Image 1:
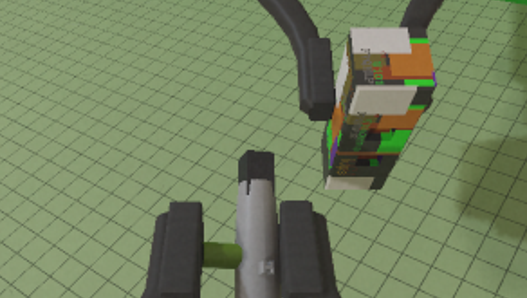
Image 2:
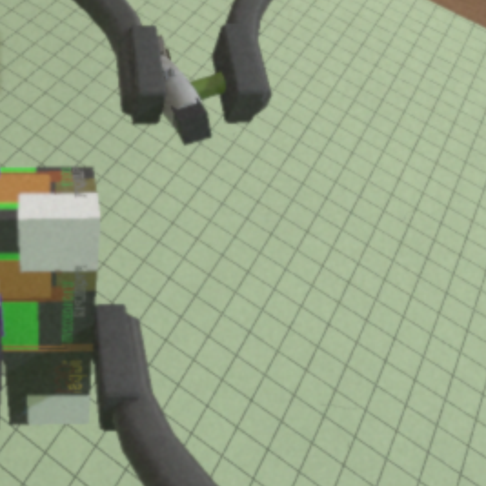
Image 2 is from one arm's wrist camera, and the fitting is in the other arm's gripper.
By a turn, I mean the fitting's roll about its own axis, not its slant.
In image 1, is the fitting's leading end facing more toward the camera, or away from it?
Away

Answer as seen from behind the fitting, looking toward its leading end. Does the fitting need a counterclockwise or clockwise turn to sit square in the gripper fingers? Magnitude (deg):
17° counterclockwise

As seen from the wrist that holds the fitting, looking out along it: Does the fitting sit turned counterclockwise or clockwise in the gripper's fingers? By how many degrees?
17° clockwise
